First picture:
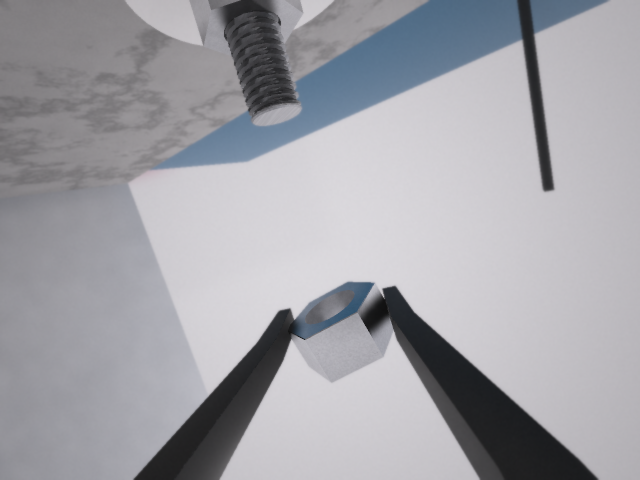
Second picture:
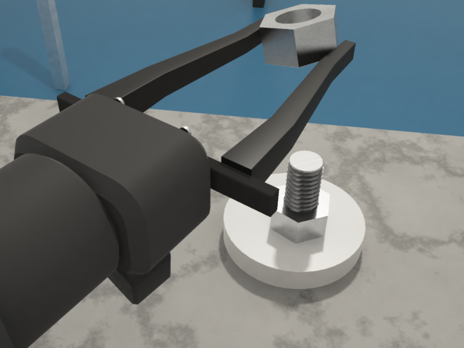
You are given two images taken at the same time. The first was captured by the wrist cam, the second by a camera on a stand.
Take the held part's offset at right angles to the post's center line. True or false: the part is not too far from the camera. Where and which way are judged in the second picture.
True
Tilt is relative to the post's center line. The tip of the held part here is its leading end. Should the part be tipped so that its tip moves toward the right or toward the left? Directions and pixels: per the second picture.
Its tip should move toward the left.
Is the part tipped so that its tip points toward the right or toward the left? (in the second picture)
Its tip points toward the right.
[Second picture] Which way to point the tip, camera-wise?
Away from the camera.
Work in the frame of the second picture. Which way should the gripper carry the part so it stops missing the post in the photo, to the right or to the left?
It should carry it to the right.
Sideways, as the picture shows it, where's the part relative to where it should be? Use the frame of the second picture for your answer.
Too far left
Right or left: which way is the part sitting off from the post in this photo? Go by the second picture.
left
